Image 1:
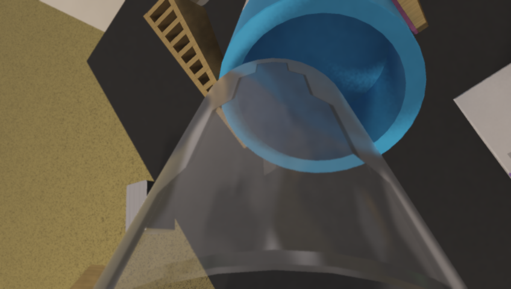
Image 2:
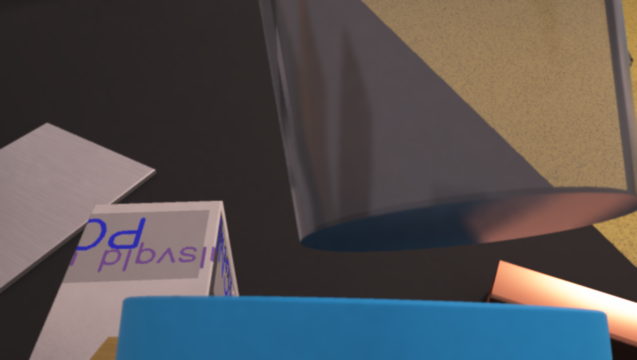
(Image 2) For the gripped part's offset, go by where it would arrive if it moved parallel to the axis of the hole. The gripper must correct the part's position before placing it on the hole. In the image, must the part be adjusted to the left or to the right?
To the left
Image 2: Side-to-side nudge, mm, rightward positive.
-17.1 mm
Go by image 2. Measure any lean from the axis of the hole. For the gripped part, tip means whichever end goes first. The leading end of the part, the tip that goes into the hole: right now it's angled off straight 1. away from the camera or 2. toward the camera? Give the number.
1
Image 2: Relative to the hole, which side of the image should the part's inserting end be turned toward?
Left
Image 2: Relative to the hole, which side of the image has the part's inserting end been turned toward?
Right
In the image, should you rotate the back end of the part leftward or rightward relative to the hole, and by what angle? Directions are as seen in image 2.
Rightward, 6°
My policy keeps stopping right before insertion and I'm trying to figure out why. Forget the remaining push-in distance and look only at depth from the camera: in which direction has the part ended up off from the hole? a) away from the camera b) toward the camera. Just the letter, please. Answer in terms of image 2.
b
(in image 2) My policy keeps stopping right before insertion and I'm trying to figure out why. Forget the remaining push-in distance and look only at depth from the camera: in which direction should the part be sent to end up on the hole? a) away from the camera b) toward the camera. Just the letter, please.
a
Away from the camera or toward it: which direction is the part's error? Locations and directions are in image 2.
Toward the camera.
